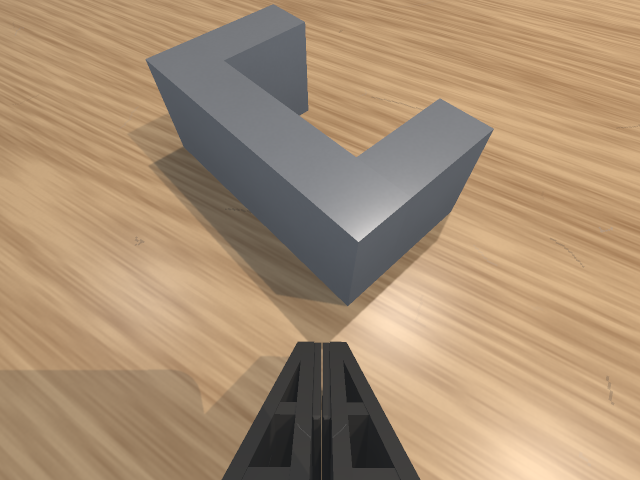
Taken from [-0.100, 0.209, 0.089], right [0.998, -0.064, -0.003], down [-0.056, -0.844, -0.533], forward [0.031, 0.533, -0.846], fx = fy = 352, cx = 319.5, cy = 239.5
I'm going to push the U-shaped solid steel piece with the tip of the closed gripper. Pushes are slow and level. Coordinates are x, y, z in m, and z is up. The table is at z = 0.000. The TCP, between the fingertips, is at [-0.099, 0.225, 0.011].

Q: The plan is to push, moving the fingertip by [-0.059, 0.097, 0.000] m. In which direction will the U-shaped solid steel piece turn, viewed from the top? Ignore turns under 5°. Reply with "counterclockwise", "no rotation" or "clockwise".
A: no rotation
